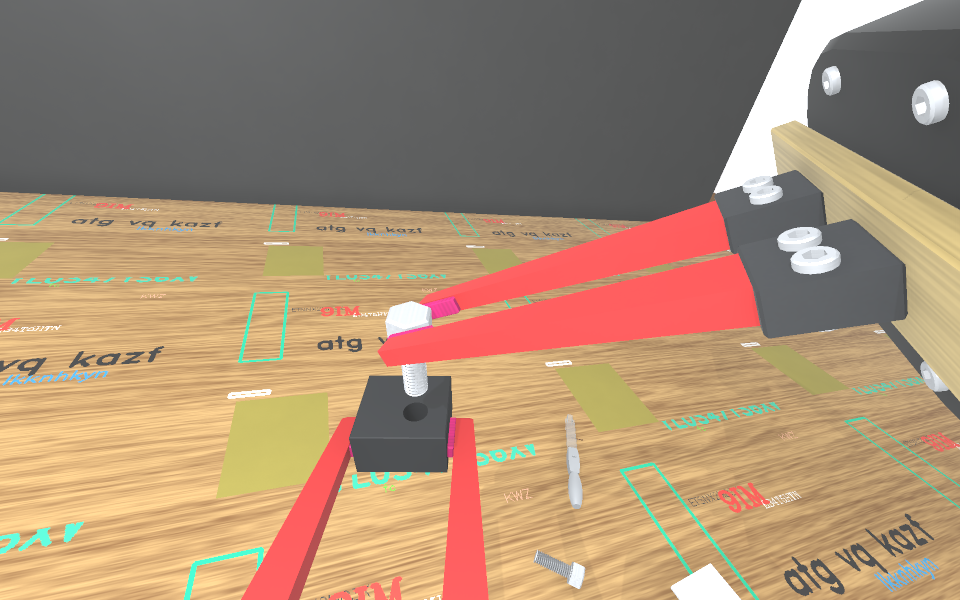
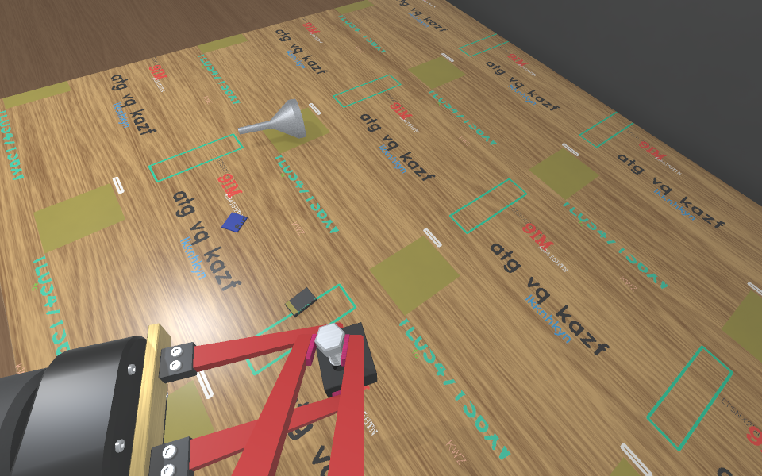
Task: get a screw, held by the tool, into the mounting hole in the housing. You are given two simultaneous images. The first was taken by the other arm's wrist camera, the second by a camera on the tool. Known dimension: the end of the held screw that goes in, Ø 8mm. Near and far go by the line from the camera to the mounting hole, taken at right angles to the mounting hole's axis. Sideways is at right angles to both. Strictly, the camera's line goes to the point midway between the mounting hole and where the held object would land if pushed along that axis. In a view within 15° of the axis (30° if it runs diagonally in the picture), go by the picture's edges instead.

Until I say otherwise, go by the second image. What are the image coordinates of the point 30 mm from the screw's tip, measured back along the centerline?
(329, 336)

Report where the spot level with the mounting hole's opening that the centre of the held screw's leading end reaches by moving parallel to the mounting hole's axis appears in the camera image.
(339, 365)

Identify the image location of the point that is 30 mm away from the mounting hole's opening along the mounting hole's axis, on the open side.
(333, 343)

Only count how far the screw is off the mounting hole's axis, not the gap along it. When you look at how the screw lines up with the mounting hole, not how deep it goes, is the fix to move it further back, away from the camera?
Yes

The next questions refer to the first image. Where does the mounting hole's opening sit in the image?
(415, 411)

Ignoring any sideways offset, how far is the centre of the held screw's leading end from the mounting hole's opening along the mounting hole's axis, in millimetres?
12 mm

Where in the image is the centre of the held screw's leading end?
(416, 388)

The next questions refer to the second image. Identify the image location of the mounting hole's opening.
(339, 363)

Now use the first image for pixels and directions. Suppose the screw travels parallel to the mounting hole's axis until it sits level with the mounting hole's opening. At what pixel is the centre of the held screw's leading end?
(418, 412)

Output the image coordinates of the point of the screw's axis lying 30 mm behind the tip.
(408, 314)

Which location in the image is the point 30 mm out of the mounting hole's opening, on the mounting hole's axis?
(408, 344)

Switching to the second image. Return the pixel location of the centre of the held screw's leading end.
(337, 358)
